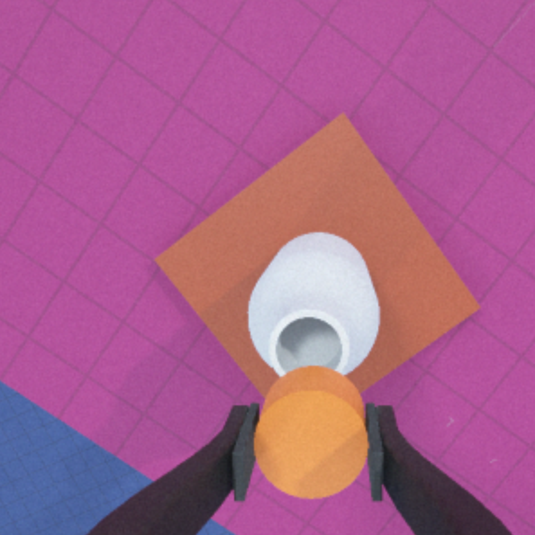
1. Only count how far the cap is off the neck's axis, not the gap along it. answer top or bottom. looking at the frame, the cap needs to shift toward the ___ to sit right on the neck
top
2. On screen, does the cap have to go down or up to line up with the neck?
Up
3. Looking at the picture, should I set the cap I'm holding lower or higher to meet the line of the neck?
higher
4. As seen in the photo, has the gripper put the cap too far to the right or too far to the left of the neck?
It has put it too far to the right.
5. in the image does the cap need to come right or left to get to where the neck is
left
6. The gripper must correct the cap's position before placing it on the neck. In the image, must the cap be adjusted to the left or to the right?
To the left
